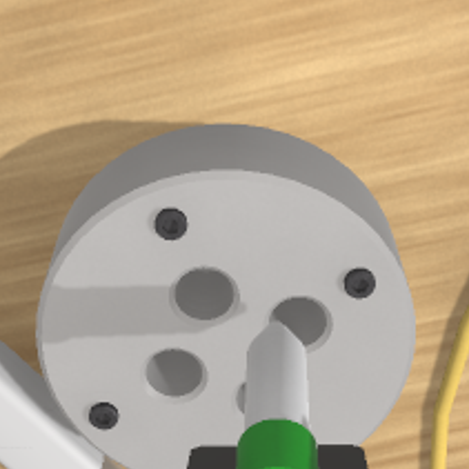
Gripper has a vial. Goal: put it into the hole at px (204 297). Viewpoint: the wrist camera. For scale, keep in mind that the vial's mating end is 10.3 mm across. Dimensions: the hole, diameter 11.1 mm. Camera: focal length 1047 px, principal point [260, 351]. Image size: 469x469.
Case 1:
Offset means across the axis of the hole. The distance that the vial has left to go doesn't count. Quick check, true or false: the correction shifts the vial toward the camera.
True
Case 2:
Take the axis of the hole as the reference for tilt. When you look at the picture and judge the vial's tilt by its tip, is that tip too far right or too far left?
The tip is too far right.
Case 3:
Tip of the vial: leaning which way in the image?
Right
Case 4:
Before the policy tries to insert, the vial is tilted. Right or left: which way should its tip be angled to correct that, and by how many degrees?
Left, 2 degrees
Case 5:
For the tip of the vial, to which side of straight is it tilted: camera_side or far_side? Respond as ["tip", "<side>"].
["tip", "camera_side"]
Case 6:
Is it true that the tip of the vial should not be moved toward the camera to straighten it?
Yes
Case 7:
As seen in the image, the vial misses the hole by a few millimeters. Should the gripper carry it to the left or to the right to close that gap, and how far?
To the left, 13.0 mm
